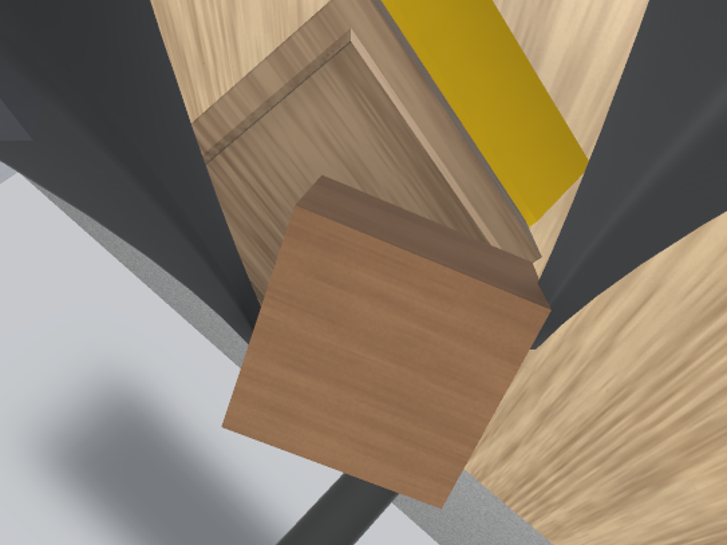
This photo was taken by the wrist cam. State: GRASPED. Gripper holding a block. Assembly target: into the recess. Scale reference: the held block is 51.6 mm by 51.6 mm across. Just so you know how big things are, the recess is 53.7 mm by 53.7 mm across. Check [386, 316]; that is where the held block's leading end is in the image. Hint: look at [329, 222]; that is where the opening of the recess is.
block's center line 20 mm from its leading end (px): [379, 351]
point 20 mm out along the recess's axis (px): [314, 247]
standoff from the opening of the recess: 0.1 mm
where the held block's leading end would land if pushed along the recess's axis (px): [386, 316]

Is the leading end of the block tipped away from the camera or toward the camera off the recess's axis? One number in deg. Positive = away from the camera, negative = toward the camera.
0

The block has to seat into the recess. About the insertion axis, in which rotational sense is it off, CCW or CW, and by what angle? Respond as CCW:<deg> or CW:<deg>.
CCW:32

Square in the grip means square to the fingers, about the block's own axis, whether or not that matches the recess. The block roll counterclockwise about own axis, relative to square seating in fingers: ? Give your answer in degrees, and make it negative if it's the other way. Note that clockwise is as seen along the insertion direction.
-21

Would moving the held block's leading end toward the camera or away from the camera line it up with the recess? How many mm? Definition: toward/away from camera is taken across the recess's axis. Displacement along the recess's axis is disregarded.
16.9 mm toward

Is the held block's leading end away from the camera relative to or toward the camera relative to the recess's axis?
away
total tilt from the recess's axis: 0°
